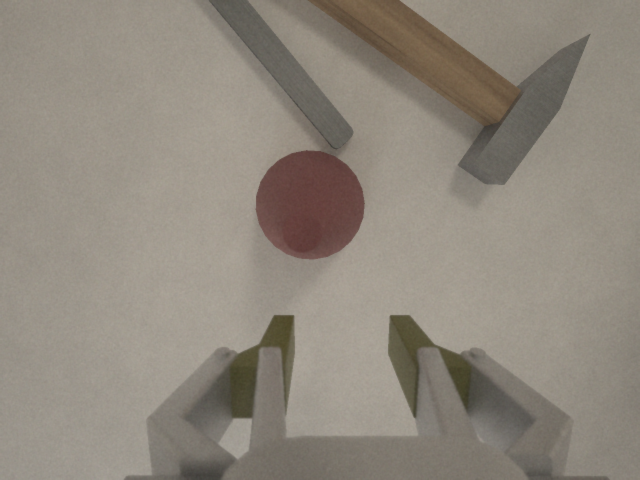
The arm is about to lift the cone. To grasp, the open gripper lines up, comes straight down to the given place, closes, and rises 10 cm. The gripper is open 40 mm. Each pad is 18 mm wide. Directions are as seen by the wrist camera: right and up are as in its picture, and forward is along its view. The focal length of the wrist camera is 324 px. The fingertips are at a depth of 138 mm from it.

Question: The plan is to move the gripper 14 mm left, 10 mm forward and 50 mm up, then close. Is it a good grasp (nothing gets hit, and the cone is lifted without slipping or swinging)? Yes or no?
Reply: Yes

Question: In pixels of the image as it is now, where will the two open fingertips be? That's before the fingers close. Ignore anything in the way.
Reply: (266, 219) and (354, 219)
